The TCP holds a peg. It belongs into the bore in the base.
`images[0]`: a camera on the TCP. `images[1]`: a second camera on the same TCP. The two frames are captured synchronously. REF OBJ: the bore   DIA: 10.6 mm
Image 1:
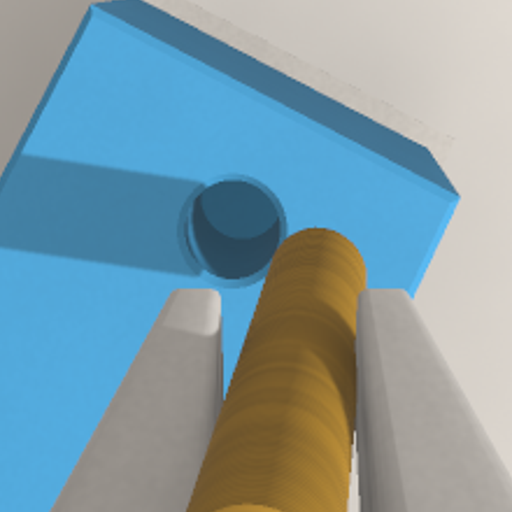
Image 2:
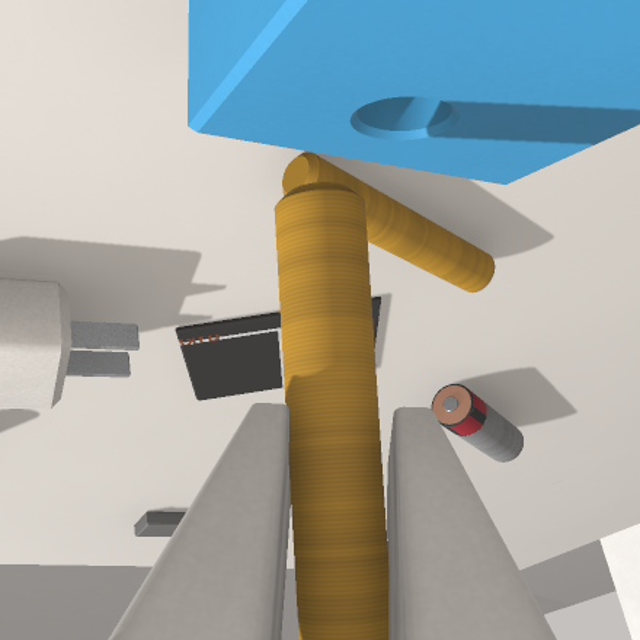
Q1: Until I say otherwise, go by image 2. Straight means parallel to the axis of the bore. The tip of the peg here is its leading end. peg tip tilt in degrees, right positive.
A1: -4
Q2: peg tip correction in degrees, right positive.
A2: 4
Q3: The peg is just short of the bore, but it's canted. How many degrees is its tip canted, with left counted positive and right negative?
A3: +4°
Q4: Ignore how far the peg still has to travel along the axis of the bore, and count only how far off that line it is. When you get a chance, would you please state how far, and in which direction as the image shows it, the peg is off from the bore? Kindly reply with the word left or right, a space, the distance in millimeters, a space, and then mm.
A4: left 9.4 mm
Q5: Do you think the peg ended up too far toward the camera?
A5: Yes
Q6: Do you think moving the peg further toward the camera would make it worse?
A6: Yes
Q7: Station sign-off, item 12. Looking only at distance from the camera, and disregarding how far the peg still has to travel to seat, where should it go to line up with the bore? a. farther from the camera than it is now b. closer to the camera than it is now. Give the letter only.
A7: a
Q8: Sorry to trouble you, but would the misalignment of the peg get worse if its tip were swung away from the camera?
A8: Yes
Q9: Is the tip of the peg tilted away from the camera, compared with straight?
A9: Yes
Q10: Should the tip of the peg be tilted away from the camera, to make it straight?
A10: No
